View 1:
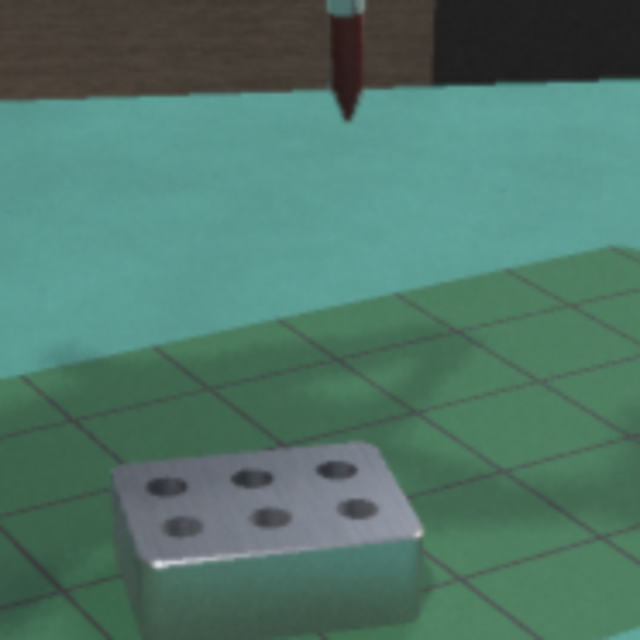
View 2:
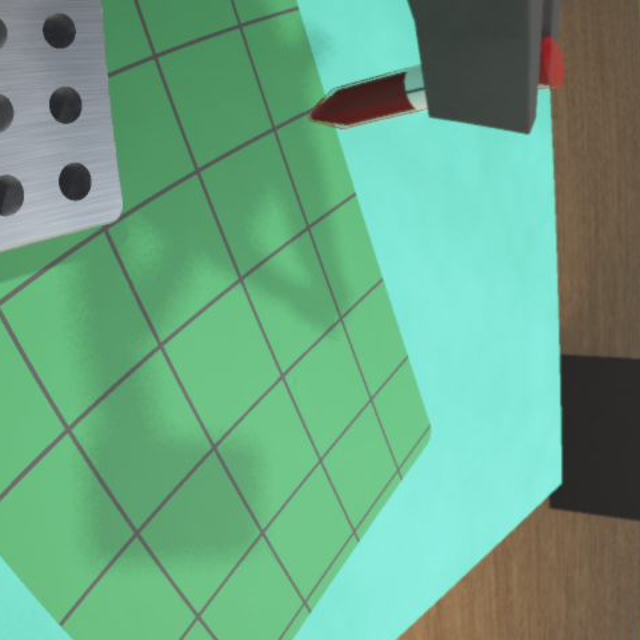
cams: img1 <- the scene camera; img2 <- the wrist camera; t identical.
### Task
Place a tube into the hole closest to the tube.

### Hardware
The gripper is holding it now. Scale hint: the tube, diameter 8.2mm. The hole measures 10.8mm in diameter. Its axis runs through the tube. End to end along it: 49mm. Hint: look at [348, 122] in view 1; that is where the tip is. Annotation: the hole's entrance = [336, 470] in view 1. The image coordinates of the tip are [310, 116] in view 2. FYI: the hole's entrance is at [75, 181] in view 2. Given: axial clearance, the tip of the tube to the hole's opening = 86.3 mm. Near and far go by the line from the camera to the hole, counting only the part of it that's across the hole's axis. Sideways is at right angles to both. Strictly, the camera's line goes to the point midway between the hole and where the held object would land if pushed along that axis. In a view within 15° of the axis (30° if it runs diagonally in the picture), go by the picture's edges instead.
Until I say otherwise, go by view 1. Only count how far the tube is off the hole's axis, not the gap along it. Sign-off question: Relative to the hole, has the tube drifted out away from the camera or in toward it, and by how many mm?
In toward the camera, 1 mm
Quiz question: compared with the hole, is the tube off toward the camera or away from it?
Toward it
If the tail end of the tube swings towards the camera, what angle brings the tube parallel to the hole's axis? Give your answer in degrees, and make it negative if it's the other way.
-2
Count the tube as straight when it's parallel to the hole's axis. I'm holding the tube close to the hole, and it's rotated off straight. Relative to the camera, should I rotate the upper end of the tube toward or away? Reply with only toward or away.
away
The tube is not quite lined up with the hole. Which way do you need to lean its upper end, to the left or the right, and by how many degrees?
To the right, 2°
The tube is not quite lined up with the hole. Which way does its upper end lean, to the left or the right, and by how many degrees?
To the left, 2°
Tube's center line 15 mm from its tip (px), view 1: [346, 54]
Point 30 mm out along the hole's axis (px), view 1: [337, 357]
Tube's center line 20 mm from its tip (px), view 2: [397, 93]
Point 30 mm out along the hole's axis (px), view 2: [137, 159]
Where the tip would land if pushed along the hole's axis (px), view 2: [72, 187]
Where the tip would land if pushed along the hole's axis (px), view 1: [343, 471]
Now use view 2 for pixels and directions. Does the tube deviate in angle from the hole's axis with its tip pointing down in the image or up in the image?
Down
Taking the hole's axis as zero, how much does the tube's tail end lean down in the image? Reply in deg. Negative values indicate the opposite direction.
-3
